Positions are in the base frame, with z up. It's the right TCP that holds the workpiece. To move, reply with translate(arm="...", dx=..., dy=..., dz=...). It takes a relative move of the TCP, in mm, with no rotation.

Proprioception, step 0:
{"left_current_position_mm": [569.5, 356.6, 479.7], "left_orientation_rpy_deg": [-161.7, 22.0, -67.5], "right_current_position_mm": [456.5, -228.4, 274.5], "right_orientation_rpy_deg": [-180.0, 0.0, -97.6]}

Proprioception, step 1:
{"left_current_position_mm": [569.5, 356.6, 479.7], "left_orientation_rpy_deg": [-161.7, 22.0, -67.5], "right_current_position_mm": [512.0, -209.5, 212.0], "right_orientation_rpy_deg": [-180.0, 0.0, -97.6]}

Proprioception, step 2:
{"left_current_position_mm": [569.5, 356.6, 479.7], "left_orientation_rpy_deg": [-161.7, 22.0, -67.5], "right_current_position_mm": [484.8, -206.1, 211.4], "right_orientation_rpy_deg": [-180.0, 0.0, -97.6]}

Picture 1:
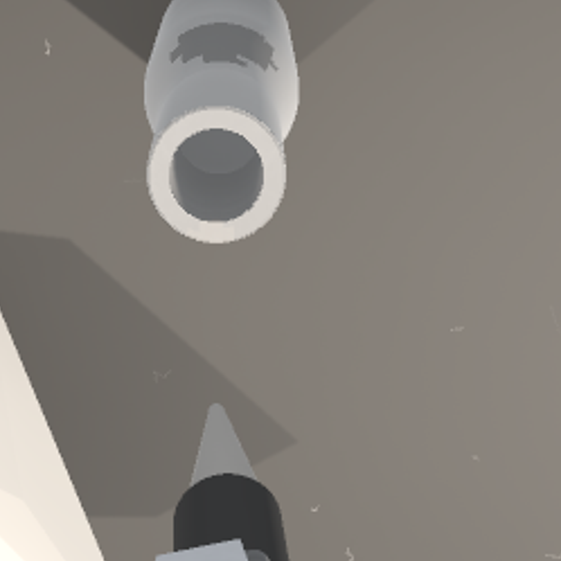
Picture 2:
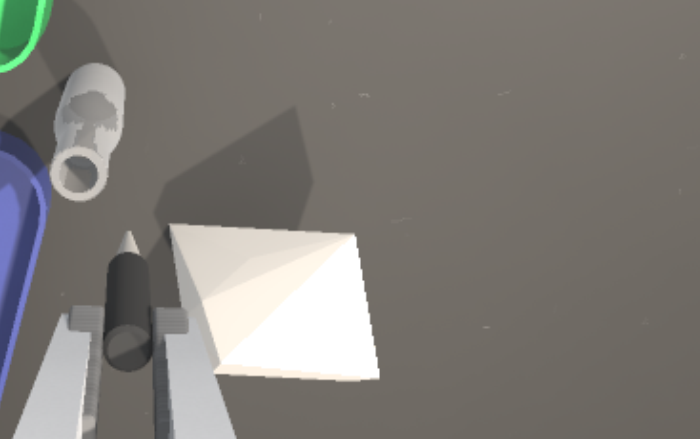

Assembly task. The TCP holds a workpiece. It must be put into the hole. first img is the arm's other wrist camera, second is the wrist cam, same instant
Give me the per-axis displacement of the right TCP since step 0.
[28.3, 22.3, -63.1]
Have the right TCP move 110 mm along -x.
translate(arm="right", dx=-110.0, dy=0.0, dz=0.0)
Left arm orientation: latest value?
[-161.7, 22.0, -67.5]
